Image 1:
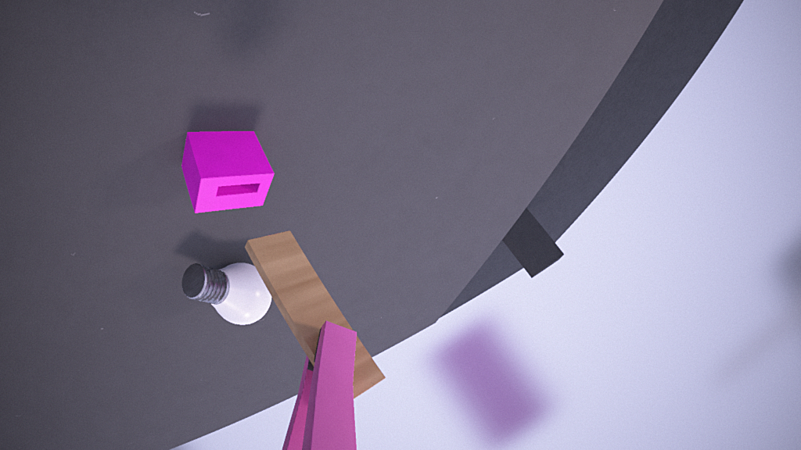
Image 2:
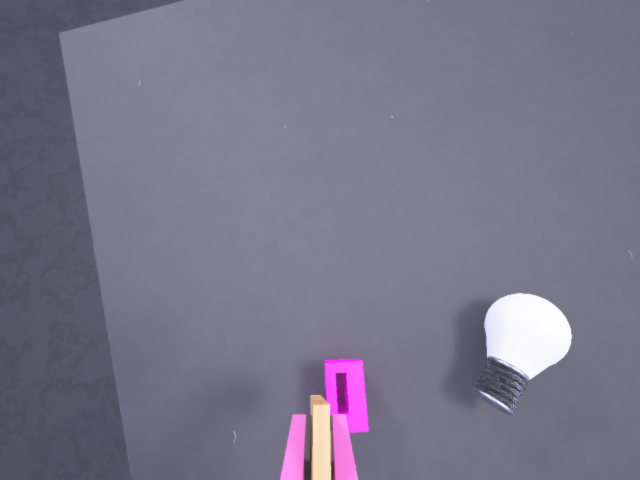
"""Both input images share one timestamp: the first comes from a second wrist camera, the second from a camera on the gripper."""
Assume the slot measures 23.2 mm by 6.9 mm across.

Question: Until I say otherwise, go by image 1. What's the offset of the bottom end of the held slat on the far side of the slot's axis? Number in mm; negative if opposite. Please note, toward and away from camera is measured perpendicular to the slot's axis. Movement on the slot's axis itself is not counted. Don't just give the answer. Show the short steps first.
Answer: Tip at (267, 238), slot at (238, 189)
Gap along the axis ≈ 43.9 mm
Pushed straight in, it lands at (236, 166)
Its miss has a component of 22.3 px closer to the camera
Scale that way ≈ 1.33 px/mm
Offset = 22.3 / 1.33 = 16.8 mm
Answer: -16.8
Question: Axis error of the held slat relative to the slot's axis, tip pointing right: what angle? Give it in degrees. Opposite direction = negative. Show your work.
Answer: Tip at (267, 238)
50 mm back along its center line: (330, 342)
If it were straight, that would be at (321, 344)
The difference has a component of 9.3 px right
At about 2.68 px/mm, that's 9.3 / 2.68 = 3.5 mm
Its tail end leans asin(3.5 / 50) = 4° that way, so its tip points left
Answer: -4
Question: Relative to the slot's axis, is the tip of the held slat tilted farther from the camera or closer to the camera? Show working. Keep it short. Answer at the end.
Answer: If it were straight, the held slat would be seen about 59° from end-on
It's seen about 64° from end-on
Its tail end leans 64 - 59 = 5° farther from the camera, so its tip points closer to the camera
Answer: closer
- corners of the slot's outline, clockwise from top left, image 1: (218, 186), (260, 183), (257, 192), (216, 196)
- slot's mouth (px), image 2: (342, 393)
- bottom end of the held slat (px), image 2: (315, 419)
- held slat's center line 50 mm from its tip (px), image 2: (318, 436)
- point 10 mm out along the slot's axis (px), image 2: (343, 395)
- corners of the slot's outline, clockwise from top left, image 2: (335, 373), (346, 372), (349, 413), (337, 414)
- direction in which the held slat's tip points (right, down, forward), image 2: [-0.04, 0.43, 0.90]
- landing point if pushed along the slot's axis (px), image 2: (316, 403)
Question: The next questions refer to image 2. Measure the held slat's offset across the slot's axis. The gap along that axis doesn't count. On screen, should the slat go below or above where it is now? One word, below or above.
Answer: above
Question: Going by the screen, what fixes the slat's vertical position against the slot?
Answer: Bring it higher
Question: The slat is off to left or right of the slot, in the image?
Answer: Left
